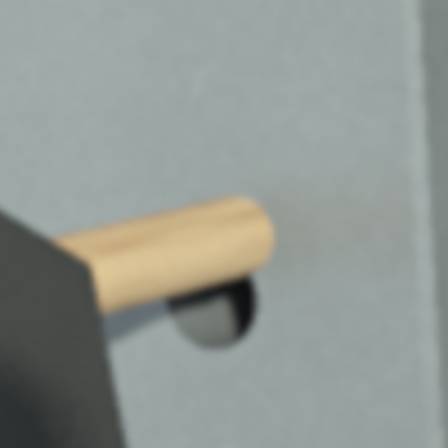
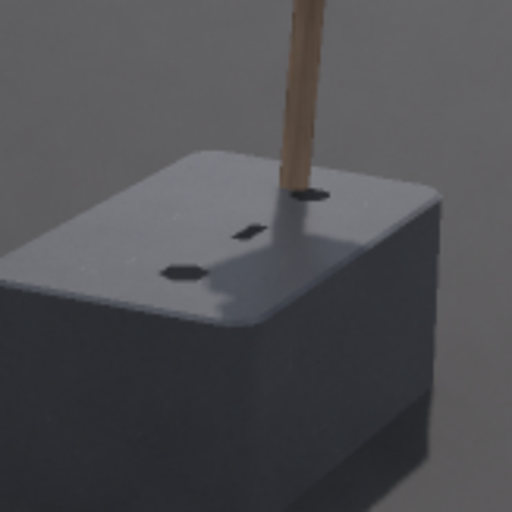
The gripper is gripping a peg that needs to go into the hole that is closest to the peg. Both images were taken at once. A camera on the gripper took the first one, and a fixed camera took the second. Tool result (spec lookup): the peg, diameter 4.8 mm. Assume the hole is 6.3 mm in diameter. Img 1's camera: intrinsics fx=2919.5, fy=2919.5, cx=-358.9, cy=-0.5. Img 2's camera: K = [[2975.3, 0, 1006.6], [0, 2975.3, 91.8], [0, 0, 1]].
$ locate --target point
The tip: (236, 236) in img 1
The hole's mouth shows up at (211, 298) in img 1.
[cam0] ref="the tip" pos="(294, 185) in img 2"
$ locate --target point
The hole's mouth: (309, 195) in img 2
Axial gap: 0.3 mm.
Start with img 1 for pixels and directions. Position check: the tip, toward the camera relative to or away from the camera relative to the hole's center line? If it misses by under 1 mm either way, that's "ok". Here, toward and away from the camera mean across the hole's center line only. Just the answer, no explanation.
toward

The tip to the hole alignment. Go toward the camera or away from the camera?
away

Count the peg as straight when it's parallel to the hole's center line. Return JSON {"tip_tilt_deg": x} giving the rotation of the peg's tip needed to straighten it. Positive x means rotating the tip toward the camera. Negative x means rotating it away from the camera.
{"tip_tilt_deg": 2}

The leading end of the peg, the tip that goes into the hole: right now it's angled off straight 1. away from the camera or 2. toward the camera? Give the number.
1

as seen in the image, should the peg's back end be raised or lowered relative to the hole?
it should be raised.

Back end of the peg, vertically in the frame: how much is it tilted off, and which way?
2°, down
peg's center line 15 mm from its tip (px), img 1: (110, 268)
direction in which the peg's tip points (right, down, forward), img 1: [0.63, -0.06, 0.78]
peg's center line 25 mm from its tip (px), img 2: (306, 35)
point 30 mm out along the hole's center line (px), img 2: (315, 14)
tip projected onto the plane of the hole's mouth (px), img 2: (293, 187)
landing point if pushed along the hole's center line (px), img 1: (238, 235)

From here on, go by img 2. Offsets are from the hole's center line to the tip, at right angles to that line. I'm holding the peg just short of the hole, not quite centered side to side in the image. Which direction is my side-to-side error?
Leftward.
